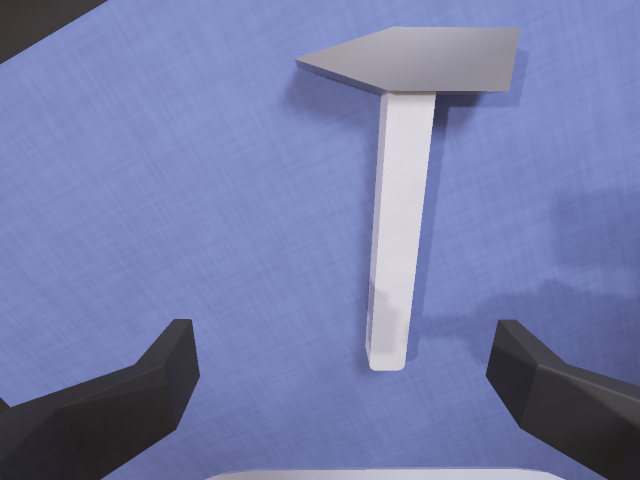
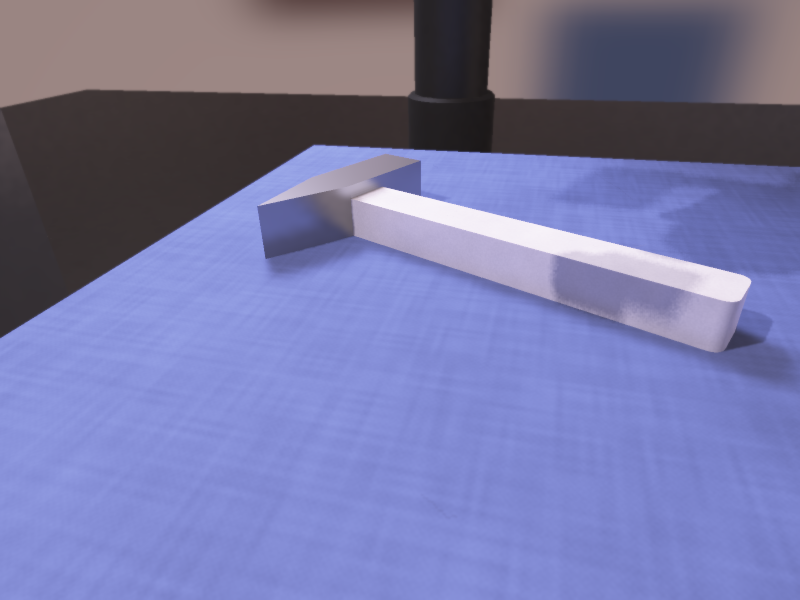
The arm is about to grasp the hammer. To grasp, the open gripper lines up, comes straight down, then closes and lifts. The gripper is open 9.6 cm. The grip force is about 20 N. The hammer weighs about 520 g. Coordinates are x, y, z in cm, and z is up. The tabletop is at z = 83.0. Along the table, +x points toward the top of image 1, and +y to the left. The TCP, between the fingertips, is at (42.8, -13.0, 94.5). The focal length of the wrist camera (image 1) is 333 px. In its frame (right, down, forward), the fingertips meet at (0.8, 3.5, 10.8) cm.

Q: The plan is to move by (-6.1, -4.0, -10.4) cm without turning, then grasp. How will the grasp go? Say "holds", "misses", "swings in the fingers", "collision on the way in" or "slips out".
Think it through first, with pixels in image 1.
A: Open fingertips: (317, 322) and (457, 322)
Their height above the table: 1.1 cm
Way in: clear.
The fingers overlap it by 0.9 cm from their tips.
Width at the pads: 2.4 cm
Once gripped, the pads press on it head-on.
Weight: about 520 g
Center of mass: (415, 85), 14.7 cm horizontally from the middle of where it's gripped
That's more twist than the pads can resist.
Answer: swings in the fingers

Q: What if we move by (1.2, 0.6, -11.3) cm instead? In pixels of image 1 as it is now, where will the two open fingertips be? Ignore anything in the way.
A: (245, 215) and (397, 216)

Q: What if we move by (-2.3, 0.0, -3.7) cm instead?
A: (230, 338) and (441, 338)

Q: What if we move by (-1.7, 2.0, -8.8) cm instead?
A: (216, 274) and (379, 275)

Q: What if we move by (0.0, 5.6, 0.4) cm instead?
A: (9, 358) and (319, 358)
